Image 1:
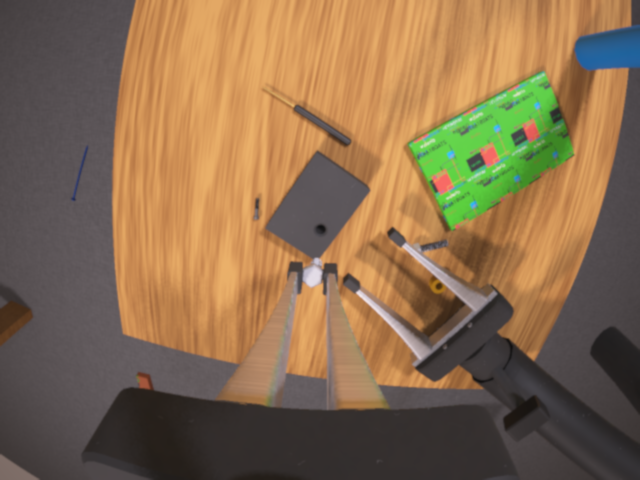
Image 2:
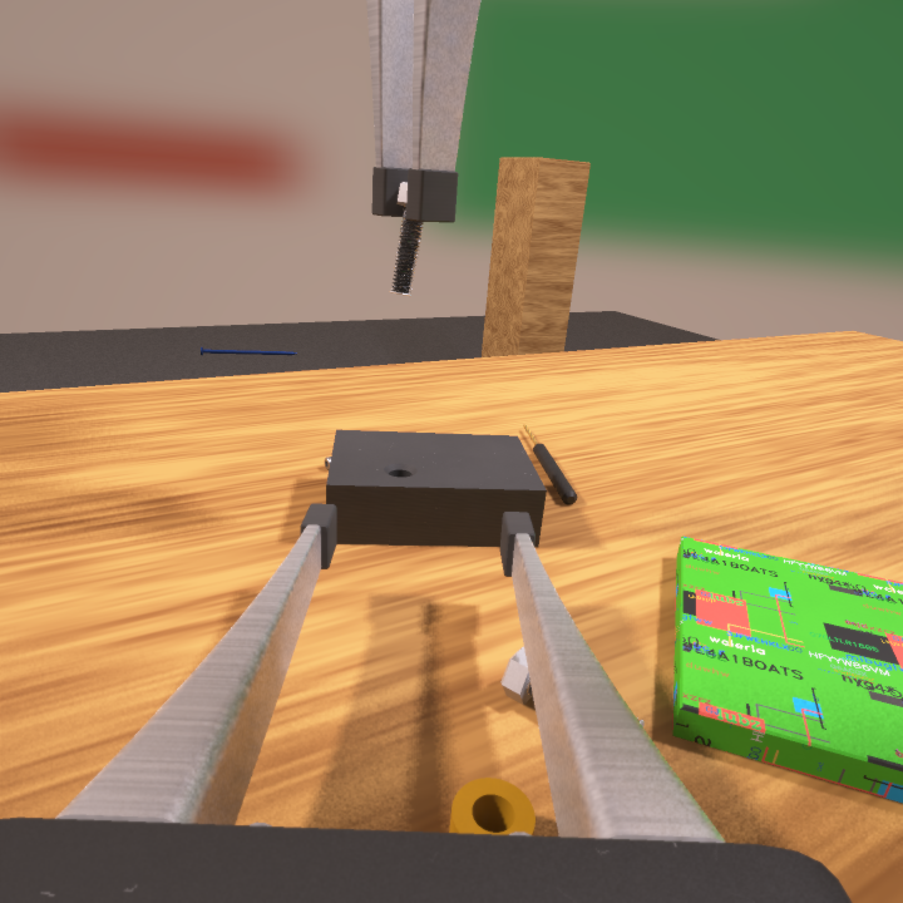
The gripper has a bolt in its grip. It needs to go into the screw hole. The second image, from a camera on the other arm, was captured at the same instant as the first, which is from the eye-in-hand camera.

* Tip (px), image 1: [316, 263]
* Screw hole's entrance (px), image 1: [320, 230]
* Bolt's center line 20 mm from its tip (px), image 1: [314, 270]
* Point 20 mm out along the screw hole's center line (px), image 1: [320, 237]
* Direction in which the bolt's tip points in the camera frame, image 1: [0.05, -0.14, 0.99]
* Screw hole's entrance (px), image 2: [400, 470]
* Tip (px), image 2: [400, 294]
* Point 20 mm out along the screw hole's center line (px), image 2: [402, 421]
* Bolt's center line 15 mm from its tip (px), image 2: [407, 250]
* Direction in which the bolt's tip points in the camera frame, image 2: [-0.19, 0.96, 0.22]
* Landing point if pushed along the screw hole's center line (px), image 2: [392, 469]
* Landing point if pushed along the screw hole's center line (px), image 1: [318, 232]
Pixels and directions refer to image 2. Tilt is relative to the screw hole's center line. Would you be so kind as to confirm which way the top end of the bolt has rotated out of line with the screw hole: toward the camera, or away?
Away
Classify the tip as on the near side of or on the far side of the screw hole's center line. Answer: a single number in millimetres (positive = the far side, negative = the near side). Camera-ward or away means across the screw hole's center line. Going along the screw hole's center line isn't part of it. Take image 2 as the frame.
0.3
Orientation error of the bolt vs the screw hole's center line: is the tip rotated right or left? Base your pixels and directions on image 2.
Left
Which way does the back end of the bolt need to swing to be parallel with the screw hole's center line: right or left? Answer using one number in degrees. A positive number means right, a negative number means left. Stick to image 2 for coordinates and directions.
-7.3
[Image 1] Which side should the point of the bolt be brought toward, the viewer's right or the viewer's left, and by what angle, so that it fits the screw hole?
The viewer's left, 3.2°
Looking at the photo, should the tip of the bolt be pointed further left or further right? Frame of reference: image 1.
It should be pointed further left.
